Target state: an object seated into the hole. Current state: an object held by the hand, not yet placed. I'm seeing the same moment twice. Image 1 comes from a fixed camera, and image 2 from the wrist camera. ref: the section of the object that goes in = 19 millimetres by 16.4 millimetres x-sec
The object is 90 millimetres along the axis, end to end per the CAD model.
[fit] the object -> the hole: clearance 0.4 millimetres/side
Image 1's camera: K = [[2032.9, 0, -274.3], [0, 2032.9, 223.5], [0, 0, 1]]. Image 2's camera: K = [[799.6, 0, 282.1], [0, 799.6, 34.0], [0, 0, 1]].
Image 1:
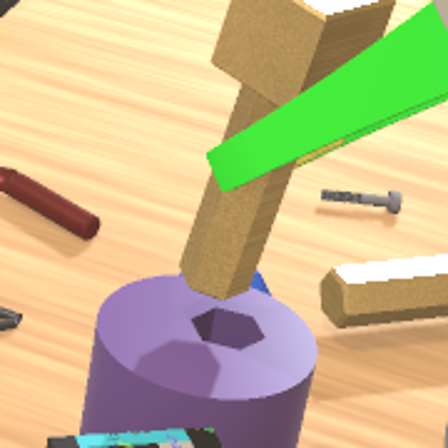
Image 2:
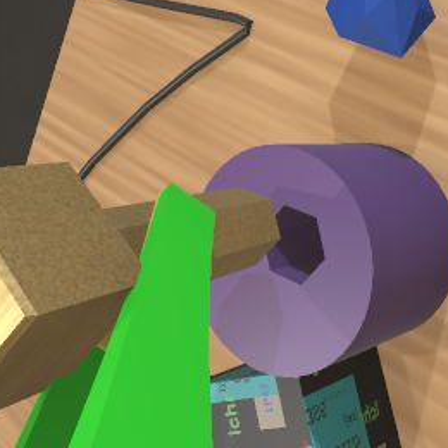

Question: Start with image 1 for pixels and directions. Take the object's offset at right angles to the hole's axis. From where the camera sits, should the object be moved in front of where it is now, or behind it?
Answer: in front

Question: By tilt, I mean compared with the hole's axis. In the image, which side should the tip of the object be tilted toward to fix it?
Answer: Right

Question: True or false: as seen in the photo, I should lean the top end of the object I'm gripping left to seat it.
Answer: True

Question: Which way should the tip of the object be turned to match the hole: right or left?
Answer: Right

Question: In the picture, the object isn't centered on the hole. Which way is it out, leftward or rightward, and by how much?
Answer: Leftward, 6.2 mm
